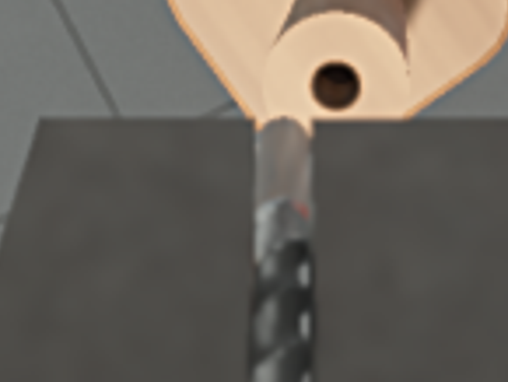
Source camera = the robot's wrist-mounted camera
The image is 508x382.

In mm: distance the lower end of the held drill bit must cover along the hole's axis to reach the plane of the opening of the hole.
Hard to tell when looking along the axis: probably 17 to 37 mm. A look from the side would help.
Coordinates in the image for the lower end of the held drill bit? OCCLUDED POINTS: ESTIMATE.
[283, 141]
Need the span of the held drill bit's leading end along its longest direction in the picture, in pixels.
42 px
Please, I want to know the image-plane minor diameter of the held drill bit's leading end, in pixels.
41 px
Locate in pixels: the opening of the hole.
[336, 85]
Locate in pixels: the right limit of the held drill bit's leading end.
[304, 141]
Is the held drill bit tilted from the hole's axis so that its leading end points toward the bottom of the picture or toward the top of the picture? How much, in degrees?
Up, 1°
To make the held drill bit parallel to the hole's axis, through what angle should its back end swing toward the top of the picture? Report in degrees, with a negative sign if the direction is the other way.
1
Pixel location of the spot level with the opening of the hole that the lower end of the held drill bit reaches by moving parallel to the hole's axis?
[297, 95]
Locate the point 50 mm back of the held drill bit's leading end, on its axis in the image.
[283, 311]
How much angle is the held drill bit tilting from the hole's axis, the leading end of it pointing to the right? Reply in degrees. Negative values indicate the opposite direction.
-3
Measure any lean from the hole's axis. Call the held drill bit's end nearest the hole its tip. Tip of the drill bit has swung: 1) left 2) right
1
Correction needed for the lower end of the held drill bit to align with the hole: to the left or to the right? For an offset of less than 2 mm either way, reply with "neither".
Right
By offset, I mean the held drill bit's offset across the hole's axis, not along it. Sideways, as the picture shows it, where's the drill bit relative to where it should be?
Too far left
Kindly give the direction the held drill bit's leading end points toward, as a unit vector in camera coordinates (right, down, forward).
[0.00, -0.17, 0.99]
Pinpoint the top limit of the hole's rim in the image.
[336, 61]
